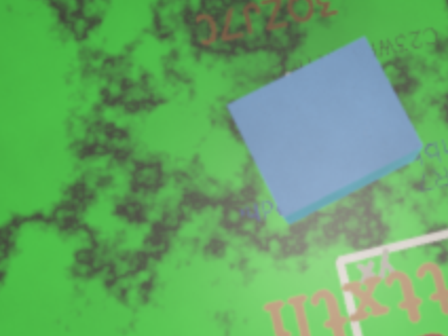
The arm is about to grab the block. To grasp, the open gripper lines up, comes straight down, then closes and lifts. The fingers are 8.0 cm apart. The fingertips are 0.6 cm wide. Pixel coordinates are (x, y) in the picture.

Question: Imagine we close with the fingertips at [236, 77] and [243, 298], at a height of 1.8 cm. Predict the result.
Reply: It slips out as the fingers close.
